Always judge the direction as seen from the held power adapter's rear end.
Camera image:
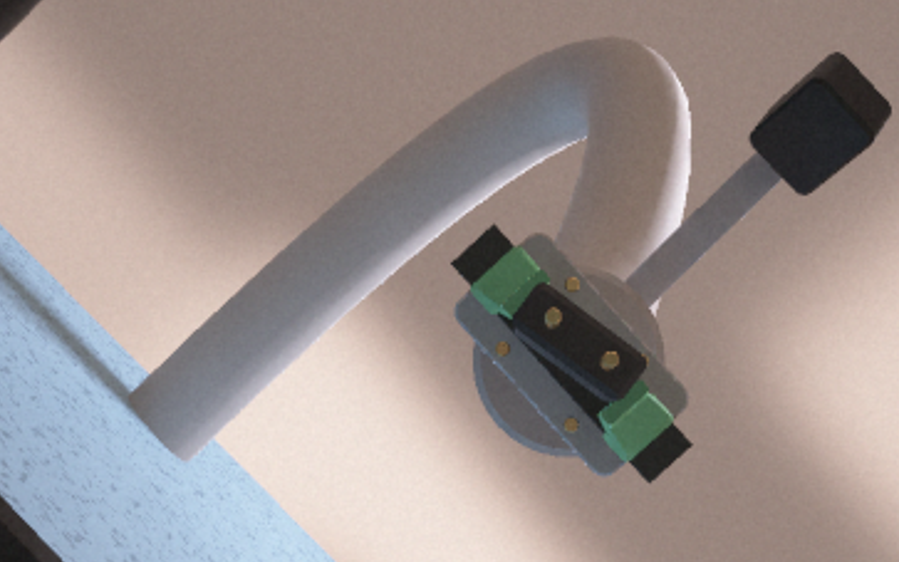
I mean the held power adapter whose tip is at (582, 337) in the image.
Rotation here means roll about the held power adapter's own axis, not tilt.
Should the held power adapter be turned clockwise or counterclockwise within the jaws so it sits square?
counterclockwise

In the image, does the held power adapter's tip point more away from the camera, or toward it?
toward

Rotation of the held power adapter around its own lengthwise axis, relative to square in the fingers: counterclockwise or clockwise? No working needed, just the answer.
clockwise
